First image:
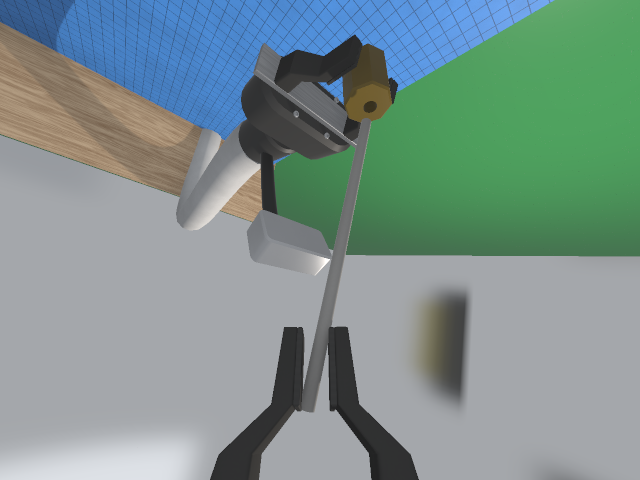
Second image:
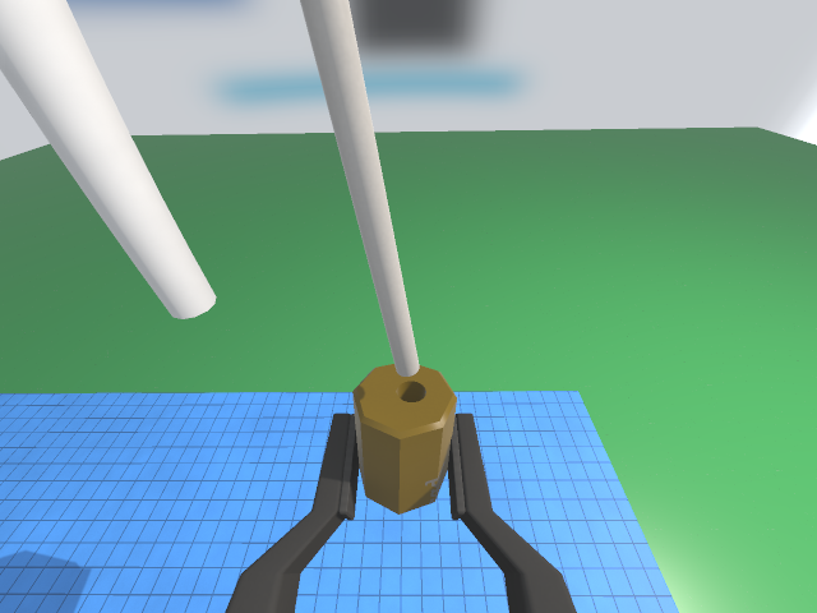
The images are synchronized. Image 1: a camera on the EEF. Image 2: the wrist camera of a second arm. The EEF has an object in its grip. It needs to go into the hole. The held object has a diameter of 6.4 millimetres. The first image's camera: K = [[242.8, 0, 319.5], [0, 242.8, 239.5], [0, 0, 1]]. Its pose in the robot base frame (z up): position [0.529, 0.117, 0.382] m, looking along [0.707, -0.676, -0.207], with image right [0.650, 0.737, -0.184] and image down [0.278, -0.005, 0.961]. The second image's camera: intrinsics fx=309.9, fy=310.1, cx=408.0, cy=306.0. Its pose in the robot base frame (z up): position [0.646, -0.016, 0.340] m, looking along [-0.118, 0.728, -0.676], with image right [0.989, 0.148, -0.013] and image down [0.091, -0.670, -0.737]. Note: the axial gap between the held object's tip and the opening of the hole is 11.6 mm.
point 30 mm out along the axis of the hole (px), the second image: [414, 302]

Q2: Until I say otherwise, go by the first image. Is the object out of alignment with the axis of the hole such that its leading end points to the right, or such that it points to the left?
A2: right
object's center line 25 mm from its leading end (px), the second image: [390, 291]
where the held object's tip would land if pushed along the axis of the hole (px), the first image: [365, 109]

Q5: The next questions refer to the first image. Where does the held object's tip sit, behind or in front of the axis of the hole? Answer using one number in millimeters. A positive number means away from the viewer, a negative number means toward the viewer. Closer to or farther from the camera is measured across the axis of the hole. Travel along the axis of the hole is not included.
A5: 0.6
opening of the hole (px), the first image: [370, 107]
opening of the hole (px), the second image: [411, 391]
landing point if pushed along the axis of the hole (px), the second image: [406, 399]

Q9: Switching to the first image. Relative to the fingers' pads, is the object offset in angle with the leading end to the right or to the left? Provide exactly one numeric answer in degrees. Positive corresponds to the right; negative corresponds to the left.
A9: 13

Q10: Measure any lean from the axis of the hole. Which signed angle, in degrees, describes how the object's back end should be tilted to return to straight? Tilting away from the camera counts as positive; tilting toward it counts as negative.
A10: +4°
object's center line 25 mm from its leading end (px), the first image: [360, 152]
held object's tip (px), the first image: [366, 122]
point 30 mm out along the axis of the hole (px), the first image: [373, 143]
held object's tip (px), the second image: [407, 367]

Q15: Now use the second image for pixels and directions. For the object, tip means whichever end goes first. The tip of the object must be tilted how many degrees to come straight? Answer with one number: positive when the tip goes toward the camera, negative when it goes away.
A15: +8°

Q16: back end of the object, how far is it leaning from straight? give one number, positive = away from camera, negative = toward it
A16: -8°
